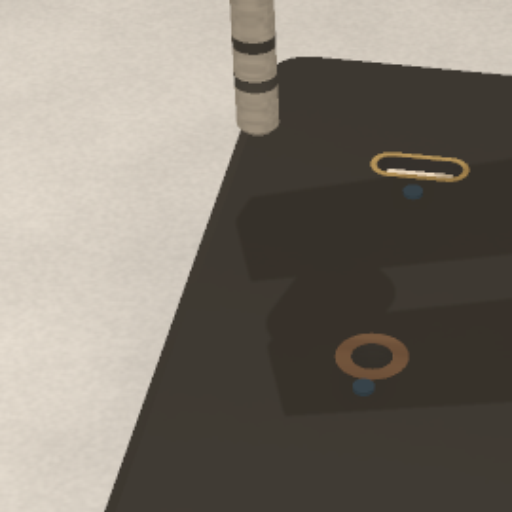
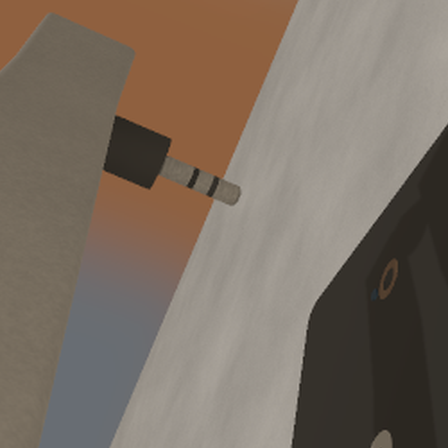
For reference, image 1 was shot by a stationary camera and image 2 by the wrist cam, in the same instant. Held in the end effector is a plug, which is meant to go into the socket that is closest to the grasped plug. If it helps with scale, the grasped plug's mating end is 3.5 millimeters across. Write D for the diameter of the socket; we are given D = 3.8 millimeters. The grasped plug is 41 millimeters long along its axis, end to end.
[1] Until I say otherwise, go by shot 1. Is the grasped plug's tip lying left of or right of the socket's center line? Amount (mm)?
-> left, 9 mm

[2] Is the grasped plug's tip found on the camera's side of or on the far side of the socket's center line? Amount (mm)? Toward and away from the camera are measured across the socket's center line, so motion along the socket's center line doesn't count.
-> camera's side, 2 mm

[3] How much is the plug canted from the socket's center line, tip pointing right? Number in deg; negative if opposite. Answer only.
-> 0

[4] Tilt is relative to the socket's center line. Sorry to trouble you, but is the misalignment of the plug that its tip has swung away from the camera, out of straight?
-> No

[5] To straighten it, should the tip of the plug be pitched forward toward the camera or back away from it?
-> The tip should be pitched back away from the camera.
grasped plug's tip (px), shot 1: [258, 128]
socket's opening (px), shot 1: [371, 356]
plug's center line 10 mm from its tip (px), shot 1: [252, 18]
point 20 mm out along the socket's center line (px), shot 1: [370, 172]
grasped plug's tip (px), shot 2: [238, 197]
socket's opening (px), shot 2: [388, 279]
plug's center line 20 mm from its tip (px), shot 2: [126, 149]
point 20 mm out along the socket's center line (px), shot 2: [273, 236]
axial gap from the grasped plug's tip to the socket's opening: 26 mm
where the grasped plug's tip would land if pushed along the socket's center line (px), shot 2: [380, 250]
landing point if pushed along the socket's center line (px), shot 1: [269, 373]

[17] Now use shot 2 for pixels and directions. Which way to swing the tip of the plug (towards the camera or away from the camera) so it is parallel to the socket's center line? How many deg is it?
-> towards, 2°

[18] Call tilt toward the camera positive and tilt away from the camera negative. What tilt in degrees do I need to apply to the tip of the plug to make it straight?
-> +2°
